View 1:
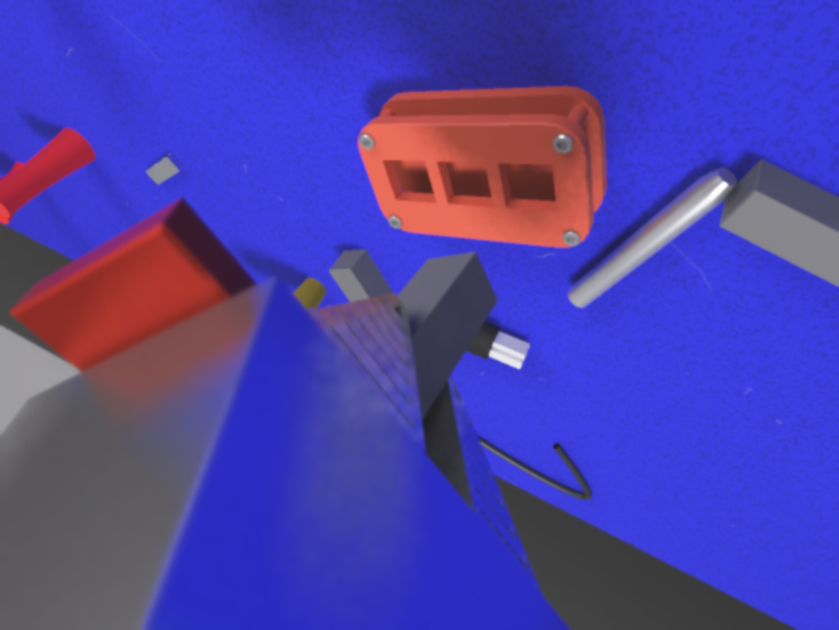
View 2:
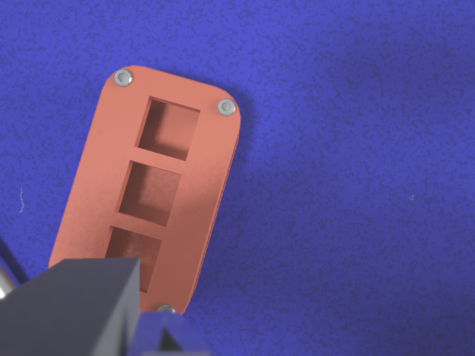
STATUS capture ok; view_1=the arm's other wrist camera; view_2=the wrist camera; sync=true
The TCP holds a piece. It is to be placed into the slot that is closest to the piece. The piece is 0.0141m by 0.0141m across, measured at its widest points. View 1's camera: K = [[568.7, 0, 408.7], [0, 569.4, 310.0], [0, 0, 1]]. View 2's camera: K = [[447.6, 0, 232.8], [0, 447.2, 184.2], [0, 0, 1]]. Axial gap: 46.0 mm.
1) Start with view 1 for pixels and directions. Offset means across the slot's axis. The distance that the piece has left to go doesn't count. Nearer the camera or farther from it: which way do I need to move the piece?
Farther from it.
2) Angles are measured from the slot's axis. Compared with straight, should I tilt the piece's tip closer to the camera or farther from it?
Closer to the camera.
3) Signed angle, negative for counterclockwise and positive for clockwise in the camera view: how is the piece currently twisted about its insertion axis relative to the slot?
-16.0°
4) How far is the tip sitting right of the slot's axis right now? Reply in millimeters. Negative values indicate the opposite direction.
-3.1
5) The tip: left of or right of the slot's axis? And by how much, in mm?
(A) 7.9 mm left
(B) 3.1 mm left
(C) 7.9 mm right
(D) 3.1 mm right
B
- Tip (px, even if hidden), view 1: [463, 278]
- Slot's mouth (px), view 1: [527, 187]
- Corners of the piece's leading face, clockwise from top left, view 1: [431, 259], [476, 252], [496, 297], [452, 302]
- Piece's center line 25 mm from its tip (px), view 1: [415, 344]
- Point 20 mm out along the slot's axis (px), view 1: [504, 230]
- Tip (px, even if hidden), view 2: [102, 294]
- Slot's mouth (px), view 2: [128, 259]
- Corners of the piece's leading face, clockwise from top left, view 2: [67, 260], [137, 259], [136, 326], [66, 329]
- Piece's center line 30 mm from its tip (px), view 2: [67, 346]
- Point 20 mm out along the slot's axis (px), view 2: [109, 267]
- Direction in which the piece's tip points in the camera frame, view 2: [-0.14, 0.02, 0.99]
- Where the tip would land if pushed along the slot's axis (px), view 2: [147, 265]
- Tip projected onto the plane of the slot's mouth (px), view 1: [525, 170]
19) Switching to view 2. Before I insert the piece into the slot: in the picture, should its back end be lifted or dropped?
Lifted
